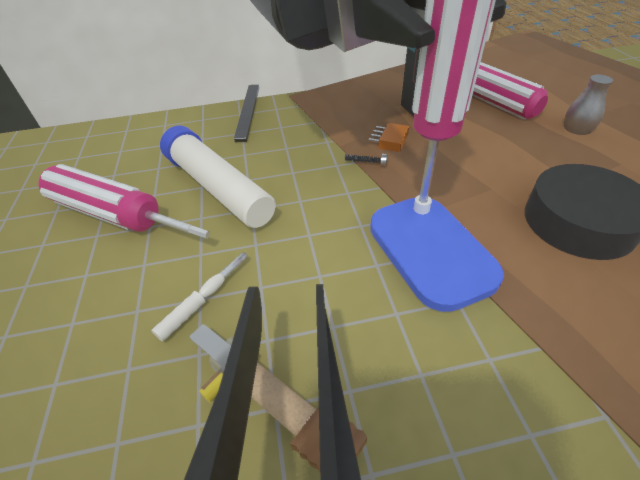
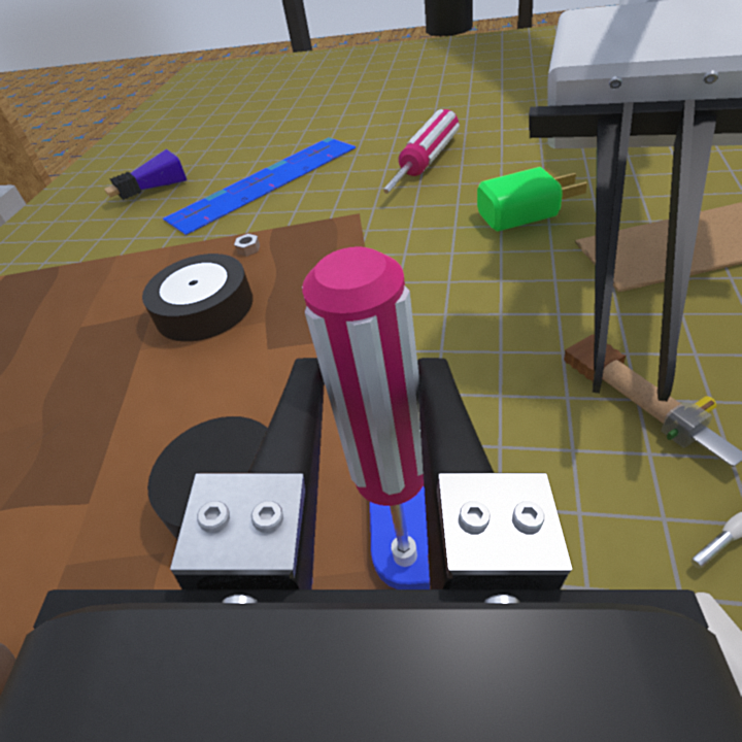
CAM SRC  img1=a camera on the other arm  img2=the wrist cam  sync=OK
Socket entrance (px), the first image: [423, 199]
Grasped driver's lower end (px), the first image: [423, 199]
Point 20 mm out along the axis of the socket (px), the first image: [429, 165]
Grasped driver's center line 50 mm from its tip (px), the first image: [441, 101]
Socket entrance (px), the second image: [403, 546]
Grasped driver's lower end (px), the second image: [404, 546]
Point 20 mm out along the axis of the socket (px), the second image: [397, 513]
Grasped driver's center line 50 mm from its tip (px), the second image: [385, 451]
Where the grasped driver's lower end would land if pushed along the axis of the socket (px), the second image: [404, 546]
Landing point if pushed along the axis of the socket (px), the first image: [423, 200]
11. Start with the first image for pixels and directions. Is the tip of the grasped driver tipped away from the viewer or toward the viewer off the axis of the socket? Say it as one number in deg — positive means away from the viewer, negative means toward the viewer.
0.0
